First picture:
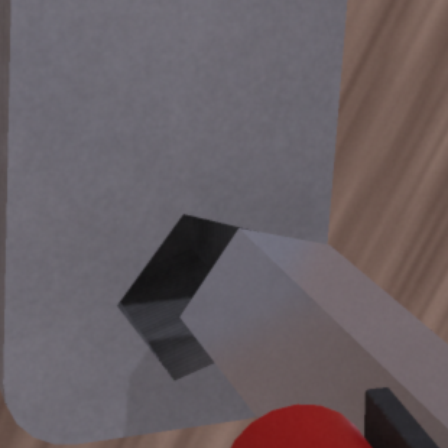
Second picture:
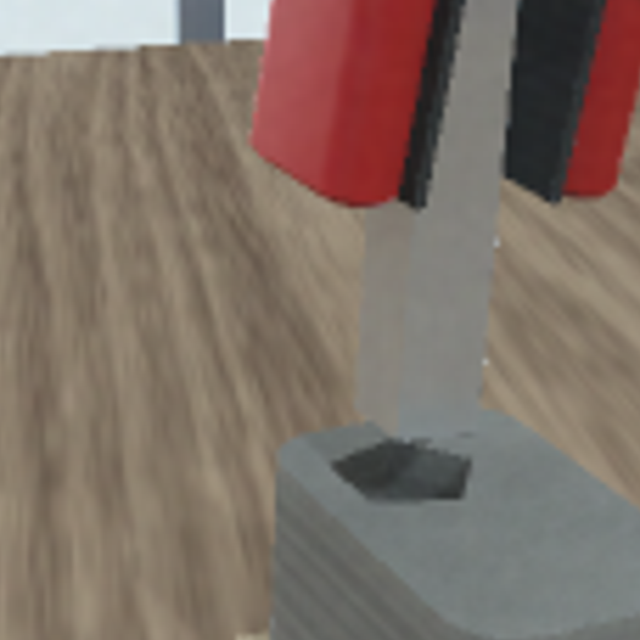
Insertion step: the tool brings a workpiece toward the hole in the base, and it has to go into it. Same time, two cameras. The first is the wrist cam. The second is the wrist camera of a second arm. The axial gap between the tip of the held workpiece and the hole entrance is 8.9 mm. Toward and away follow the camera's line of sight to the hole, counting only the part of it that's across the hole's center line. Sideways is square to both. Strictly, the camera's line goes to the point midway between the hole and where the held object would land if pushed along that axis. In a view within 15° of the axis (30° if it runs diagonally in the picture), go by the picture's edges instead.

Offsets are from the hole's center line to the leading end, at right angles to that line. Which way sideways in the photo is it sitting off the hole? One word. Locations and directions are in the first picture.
right
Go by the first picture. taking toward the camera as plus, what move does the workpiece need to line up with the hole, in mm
-2.7 mm
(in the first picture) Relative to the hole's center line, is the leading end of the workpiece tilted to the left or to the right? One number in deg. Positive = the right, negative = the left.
+0.1
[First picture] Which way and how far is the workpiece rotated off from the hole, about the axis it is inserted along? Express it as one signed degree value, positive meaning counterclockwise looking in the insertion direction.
+2.8°
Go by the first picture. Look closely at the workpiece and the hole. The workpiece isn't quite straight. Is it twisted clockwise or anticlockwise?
anticlockwise
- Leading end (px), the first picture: (261, 301)
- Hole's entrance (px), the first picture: (206, 295)
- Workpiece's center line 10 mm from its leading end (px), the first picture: (324, 368)
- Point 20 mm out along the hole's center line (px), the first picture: (319, 428)
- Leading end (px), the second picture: (422, 416)
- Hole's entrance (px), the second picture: (404, 472)
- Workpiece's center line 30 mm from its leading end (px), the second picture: (443, 148)
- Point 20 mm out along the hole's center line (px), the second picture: (416, 307)
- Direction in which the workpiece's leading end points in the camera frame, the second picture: [0.02, 0.86, 0.50]
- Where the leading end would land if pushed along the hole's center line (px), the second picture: (417, 488)
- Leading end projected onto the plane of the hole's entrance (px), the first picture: (215, 253)
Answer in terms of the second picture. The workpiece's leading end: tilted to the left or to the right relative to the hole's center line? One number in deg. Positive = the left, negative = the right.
+0.1
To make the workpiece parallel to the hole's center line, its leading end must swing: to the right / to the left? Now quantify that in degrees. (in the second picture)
Right, 0.1°
